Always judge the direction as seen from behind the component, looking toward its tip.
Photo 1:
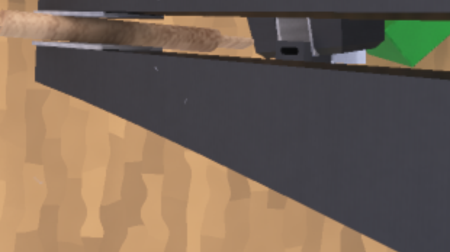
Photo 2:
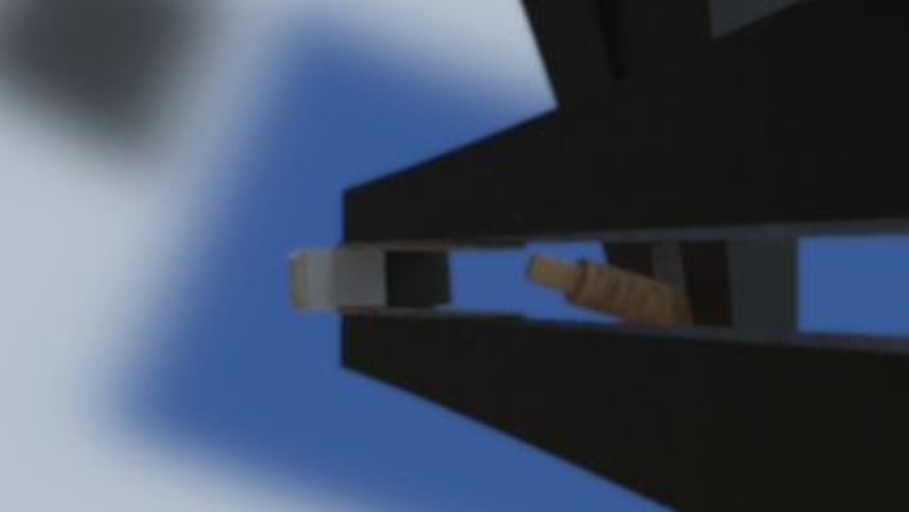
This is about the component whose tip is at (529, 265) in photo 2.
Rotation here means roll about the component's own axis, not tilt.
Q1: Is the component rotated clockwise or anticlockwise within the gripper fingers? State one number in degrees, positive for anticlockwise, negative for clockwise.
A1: 20
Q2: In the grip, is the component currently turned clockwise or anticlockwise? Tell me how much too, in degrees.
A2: 20 degrees anticlockwise
